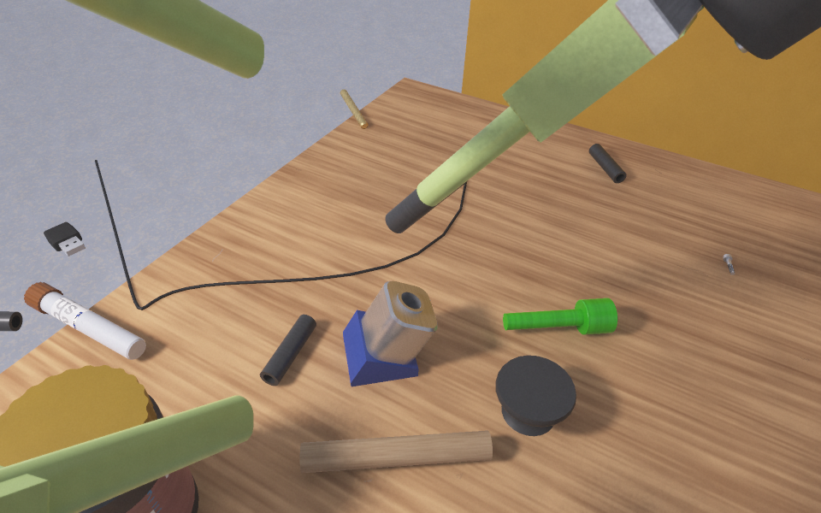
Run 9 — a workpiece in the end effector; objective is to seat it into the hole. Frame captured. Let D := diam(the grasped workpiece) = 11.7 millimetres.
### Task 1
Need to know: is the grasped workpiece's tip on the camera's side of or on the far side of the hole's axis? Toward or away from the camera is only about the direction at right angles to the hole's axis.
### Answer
Camera's side

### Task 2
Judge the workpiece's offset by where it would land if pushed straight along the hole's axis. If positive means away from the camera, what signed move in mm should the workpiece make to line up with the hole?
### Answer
+15 mm

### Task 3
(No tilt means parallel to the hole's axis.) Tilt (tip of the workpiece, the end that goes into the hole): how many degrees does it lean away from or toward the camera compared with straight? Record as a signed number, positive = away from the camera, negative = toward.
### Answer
15°

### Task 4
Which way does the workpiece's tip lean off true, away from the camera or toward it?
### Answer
Away
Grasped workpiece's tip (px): (395,222)
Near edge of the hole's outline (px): (408,306)
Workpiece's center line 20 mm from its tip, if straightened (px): (415,190)

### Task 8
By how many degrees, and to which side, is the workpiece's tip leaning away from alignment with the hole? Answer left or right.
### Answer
15 degrees, left
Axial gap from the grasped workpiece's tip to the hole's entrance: 44 mm

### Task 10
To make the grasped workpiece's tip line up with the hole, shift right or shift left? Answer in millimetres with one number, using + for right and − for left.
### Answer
29

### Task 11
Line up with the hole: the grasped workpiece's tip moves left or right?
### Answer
Right
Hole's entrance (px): (411,300)
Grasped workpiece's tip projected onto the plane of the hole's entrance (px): (357,284)
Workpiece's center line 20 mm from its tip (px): (420,202)
